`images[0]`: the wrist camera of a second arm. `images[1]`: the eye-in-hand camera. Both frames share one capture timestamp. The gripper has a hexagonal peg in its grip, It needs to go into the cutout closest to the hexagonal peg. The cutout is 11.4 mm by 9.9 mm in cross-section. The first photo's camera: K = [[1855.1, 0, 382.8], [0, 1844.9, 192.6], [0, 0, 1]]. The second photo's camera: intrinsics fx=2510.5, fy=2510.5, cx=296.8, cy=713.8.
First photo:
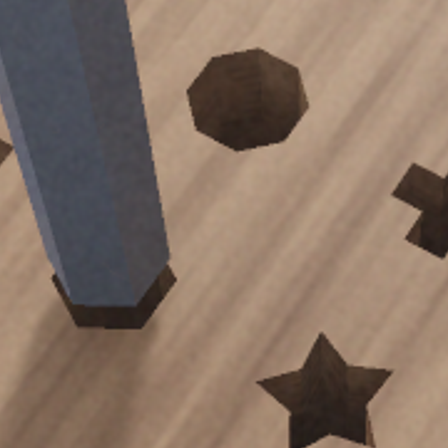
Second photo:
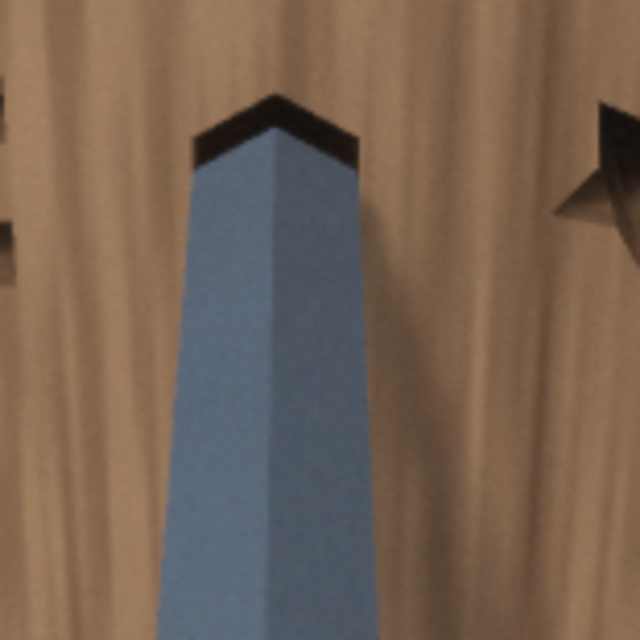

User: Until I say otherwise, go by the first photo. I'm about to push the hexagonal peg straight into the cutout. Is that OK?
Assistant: Yes. It's lined up and straight, so slide it straight in.
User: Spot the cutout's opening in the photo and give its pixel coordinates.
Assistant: (114, 279)
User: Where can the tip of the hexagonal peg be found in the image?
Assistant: (109, 260)
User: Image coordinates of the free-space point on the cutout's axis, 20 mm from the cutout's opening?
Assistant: (87, 169)
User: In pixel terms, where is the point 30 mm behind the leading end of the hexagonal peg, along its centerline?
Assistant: (65, 77)
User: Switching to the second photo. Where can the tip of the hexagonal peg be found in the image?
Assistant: (275, 211)
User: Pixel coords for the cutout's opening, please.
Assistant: (275, 183)
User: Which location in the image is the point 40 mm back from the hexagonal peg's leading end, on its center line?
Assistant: (269, 599)
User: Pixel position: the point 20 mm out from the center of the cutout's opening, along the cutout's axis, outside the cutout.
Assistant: (273, 346)
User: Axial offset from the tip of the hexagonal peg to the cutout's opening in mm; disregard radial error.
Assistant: 3.8 mm
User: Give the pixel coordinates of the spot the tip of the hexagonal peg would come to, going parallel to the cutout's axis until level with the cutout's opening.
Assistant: (275, 183)
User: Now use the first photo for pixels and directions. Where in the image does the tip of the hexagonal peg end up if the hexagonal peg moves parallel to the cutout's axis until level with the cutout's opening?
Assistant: (114, 279)
